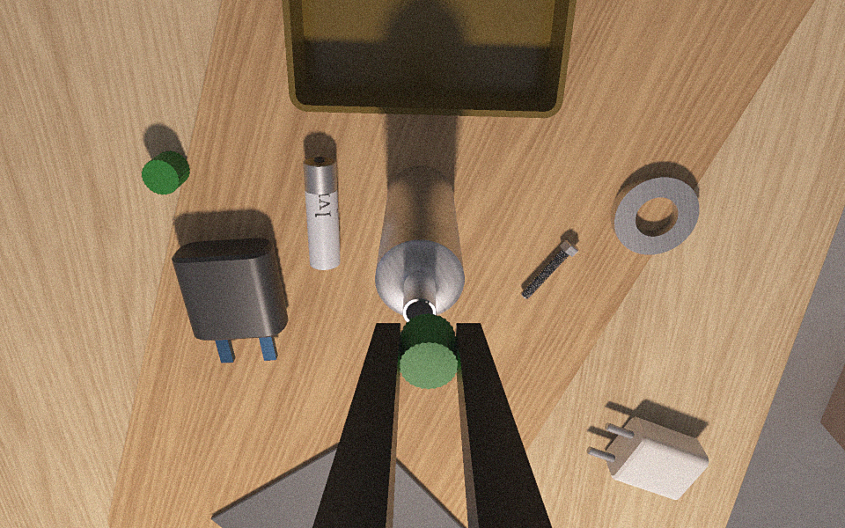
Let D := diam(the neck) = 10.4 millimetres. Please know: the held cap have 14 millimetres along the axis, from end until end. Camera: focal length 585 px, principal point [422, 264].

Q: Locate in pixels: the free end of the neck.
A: [419, 312]
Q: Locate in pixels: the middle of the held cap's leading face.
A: [427, 336]
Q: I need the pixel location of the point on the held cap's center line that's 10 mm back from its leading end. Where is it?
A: [428, 357]
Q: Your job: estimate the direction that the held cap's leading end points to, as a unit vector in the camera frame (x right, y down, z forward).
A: [-0.01, -0.47, 0.88]
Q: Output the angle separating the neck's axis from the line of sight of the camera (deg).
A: 31.8
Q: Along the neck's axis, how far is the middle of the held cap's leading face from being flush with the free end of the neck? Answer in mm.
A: 12 mm
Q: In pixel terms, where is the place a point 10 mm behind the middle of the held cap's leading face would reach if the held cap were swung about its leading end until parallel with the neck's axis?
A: [428, 357]
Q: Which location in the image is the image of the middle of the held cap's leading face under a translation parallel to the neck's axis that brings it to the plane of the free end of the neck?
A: [427, 314]
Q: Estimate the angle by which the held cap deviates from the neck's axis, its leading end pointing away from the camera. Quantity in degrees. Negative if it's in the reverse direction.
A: -1.1
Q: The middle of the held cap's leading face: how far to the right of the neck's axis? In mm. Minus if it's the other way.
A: +2
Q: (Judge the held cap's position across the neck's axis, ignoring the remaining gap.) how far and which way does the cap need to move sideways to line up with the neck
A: 2 mm left
